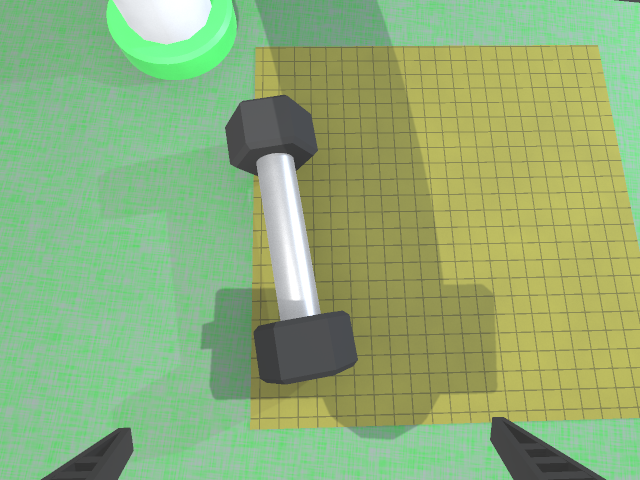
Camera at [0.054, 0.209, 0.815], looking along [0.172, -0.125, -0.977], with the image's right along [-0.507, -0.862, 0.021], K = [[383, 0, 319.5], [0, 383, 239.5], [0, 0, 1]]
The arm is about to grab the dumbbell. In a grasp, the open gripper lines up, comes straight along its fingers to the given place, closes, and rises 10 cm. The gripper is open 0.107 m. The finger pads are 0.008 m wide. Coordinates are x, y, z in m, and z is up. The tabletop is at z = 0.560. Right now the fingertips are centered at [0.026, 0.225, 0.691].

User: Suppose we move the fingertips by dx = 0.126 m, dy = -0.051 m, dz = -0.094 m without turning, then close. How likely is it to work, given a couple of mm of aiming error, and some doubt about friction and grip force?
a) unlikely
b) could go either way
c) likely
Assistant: a

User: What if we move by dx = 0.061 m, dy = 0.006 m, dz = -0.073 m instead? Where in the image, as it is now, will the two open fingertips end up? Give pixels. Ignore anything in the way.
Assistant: [135, 291] and [347, 287]
